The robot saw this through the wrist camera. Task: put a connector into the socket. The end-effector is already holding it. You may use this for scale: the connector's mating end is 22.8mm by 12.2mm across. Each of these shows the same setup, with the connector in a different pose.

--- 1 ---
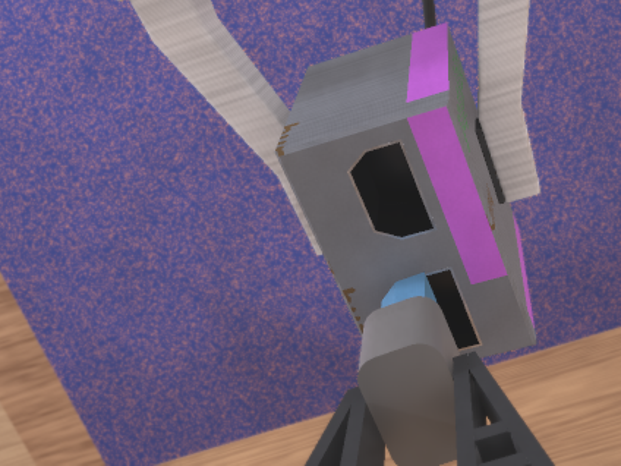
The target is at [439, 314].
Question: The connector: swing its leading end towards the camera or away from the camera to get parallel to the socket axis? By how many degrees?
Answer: 10° towards

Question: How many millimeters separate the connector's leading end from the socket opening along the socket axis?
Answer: 2.8 mm

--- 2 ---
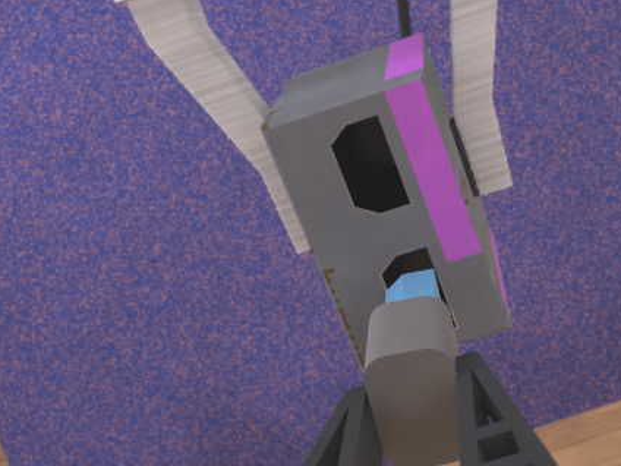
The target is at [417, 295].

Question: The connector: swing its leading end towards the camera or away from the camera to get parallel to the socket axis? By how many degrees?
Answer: 2° away

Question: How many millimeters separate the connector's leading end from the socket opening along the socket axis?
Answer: 9.0 mm

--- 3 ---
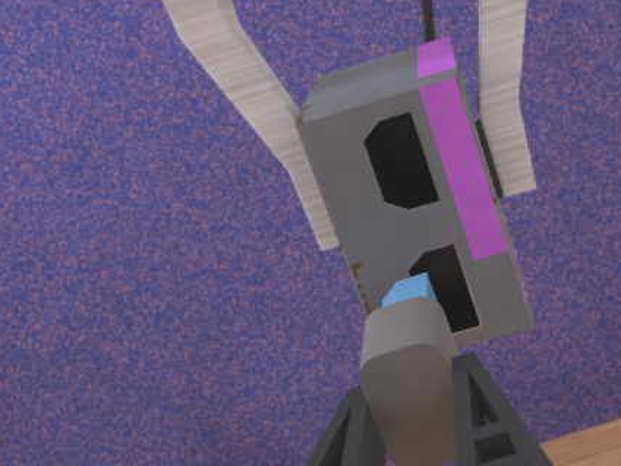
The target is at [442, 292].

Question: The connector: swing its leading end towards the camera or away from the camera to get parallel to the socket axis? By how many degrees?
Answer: 0°

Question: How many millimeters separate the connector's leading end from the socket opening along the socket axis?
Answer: 11.0 mm

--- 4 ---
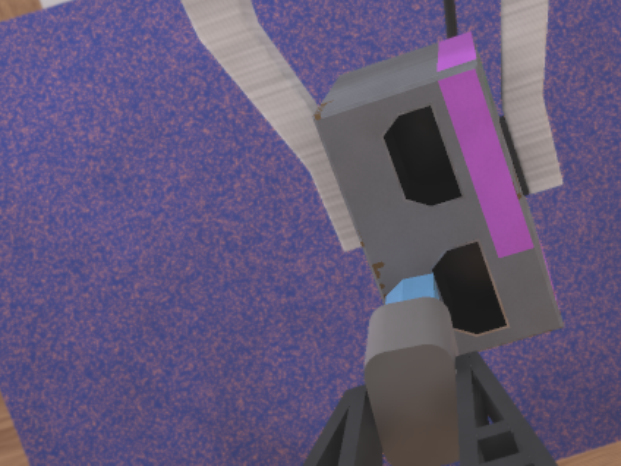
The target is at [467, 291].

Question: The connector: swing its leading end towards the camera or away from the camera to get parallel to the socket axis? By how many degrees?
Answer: 1° away

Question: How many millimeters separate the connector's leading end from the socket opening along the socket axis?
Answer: 6.3 mm
